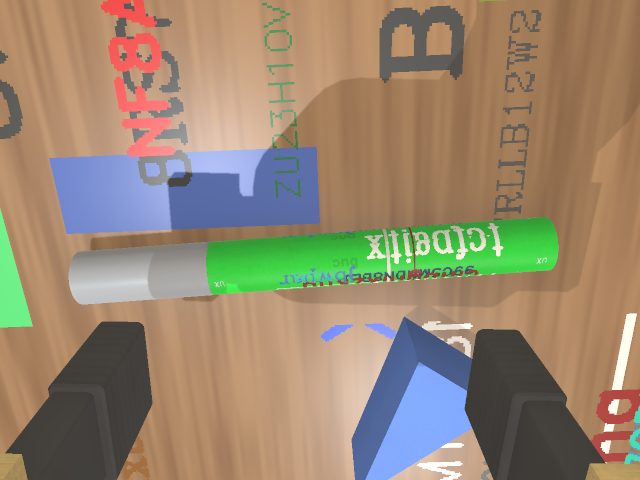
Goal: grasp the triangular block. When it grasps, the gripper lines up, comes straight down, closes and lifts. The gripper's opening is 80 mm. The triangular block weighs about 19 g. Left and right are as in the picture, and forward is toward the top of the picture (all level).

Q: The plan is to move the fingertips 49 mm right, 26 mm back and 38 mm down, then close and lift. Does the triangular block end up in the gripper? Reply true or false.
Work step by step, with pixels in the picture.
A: Open fingertips: (338, 365) and (573, 369)
Their height above the table: 3 mm
Way in: clear.
The fingers overlap it by 23 mm from their tips.
Width at the pads: 32 mm
Once gripped, the pads press on it about 5° from head-on.
Weight: about 19 g
Center of mass: (415, 398), 8 mm horizontally from the middle of where it's gripped
The pads can hold that.
Answer: true
